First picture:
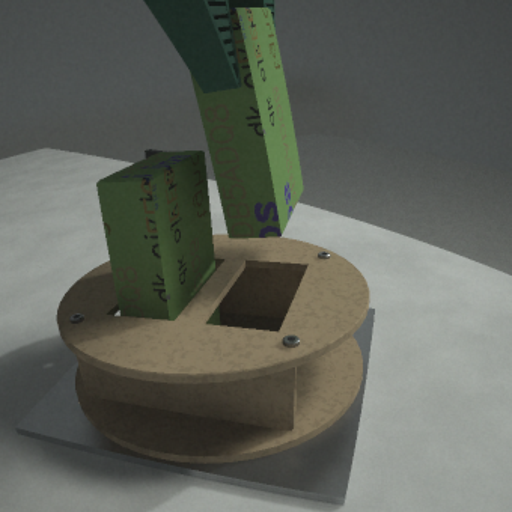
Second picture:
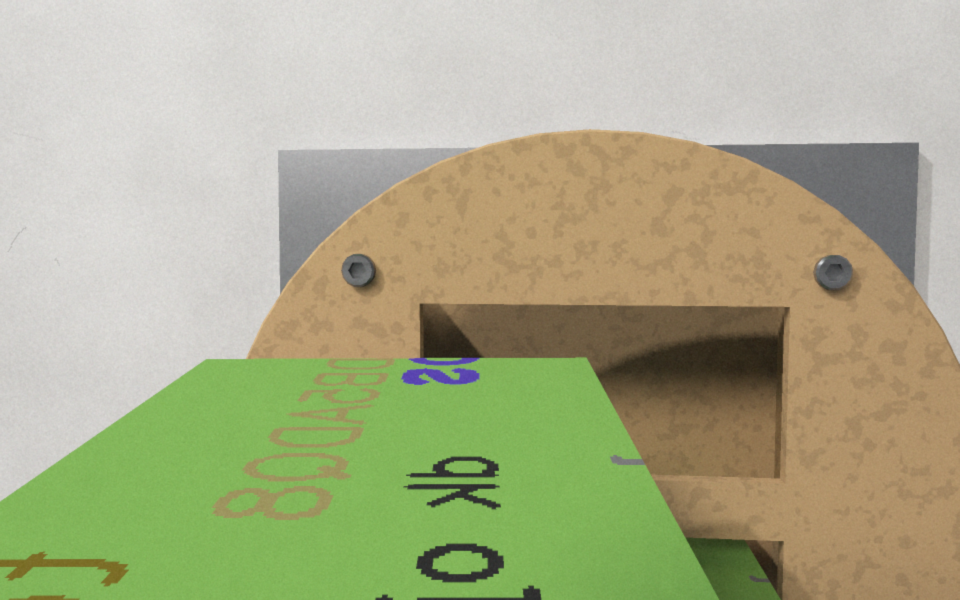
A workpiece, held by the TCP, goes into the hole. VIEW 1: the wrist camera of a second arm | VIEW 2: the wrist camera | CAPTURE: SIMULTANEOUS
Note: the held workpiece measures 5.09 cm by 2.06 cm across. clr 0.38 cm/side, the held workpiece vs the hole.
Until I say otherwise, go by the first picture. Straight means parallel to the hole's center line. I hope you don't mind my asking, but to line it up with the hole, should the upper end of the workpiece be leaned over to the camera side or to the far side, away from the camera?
Far side

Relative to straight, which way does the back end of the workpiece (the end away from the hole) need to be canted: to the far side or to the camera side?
Far side

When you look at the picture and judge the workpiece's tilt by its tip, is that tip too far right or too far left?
The tip is too far right.

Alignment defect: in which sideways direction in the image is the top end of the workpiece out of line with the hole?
Left

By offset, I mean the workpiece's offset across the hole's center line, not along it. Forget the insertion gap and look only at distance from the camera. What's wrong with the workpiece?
Too far from the camera.

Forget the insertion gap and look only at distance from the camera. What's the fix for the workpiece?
Move it toward the camera.

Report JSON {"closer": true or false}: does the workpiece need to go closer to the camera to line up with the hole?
{"closer": true}

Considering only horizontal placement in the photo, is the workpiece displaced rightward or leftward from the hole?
It's displaced rightward.

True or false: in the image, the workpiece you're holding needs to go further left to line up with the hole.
True

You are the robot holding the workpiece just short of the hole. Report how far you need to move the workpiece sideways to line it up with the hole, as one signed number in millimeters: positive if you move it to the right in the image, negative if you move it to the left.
-5.4 mm
